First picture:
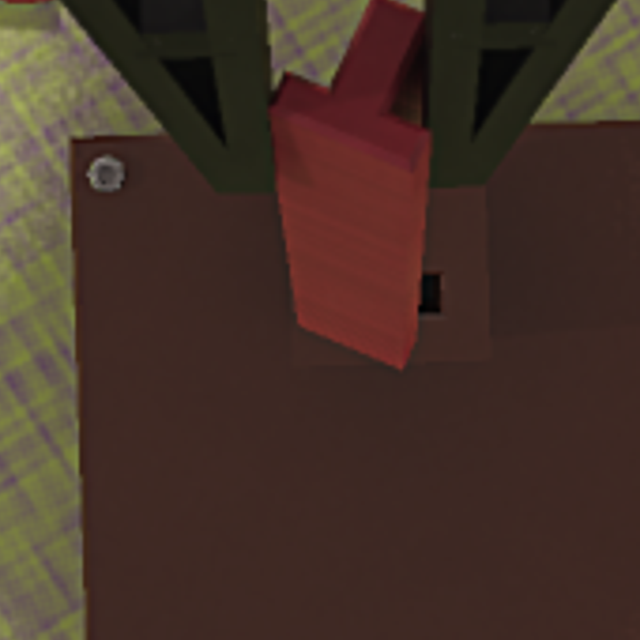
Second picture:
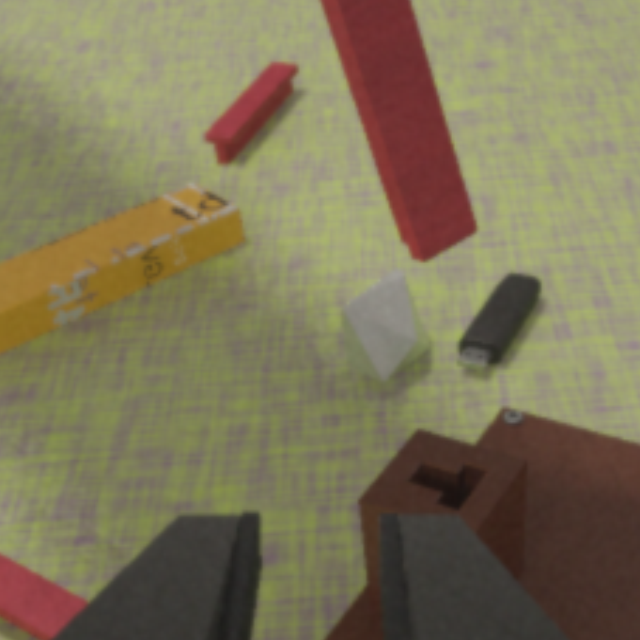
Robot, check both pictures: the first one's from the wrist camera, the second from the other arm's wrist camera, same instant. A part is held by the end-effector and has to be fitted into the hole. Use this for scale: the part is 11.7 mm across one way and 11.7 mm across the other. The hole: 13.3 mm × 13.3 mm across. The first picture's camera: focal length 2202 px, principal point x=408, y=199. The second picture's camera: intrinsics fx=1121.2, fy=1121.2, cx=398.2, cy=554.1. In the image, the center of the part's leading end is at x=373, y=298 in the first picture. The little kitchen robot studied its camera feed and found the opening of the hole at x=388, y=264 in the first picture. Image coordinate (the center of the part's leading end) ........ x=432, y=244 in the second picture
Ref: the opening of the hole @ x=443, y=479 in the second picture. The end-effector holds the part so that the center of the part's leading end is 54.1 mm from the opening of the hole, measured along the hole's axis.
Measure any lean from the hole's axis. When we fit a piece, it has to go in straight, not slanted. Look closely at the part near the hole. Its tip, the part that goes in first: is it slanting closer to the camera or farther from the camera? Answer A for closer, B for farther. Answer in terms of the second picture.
A
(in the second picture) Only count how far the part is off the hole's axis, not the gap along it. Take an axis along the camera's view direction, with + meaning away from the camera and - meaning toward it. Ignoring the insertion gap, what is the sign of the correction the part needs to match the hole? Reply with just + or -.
+
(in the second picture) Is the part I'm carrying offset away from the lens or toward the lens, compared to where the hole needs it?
It's offset toward the lens.
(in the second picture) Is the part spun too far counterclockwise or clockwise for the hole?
Clockwise
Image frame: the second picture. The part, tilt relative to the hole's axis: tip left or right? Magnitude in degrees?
right, 15 degrees
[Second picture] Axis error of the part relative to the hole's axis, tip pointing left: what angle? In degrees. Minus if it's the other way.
-15
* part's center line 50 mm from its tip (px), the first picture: x=372, y=154
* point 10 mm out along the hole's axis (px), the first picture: x=390, y=268
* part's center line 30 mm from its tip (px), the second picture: x=374, y=62
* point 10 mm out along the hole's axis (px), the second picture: x=442, y=440
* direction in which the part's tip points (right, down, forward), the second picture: [0.31, 0.77, 0.55]
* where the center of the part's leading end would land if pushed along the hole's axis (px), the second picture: x=441, y=488
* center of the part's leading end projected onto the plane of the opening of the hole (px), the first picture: x=369, y=271
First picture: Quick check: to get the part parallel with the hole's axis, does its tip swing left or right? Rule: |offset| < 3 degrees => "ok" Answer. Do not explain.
ok
